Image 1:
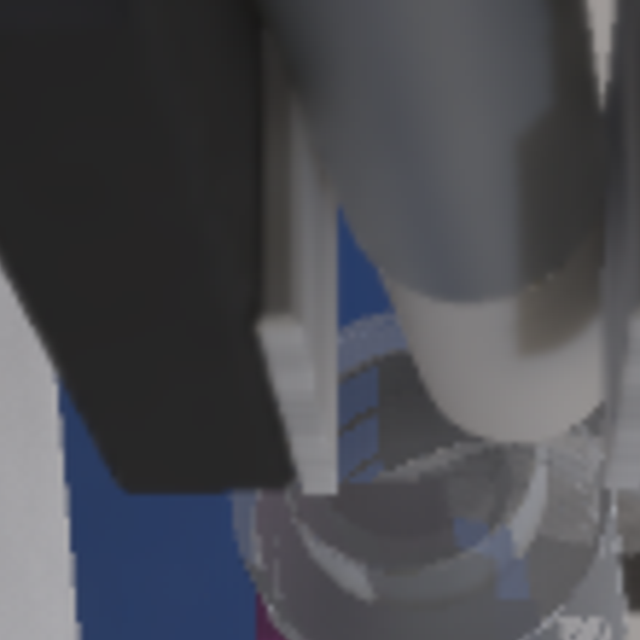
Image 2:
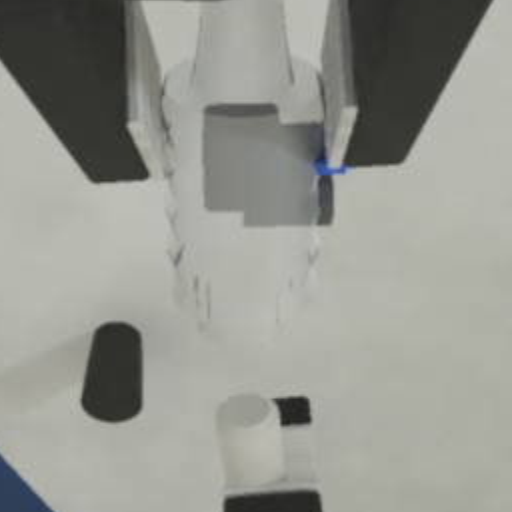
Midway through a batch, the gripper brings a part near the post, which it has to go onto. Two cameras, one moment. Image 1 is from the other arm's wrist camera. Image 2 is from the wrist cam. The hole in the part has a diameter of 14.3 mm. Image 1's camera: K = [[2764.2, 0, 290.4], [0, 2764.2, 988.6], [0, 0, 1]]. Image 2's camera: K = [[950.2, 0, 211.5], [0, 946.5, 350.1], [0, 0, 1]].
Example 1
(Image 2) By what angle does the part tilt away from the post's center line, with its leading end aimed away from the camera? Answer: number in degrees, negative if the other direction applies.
-1
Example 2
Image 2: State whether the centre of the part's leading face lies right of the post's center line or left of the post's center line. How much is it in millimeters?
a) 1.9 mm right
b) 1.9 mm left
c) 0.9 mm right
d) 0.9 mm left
a
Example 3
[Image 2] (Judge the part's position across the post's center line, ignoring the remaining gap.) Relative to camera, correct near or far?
Near
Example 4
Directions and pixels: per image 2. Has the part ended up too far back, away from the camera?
Yes
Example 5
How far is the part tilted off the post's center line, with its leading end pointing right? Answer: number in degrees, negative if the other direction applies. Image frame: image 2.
-6
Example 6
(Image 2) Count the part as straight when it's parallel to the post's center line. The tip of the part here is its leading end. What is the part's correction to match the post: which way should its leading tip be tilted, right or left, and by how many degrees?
Right, 6 degrees
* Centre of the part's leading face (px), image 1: (407, 444)
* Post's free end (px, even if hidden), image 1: (522, 350)
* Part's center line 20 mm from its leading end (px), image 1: (433, 534)
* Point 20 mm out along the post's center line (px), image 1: (544, 431)
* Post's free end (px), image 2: (245, 409)
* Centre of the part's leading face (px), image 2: (243, 318)
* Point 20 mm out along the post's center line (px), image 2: (236, 338)
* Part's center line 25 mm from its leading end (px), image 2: (242, 214)
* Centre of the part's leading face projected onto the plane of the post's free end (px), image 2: (250, 377)
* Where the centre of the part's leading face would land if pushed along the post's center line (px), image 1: (376, 377)
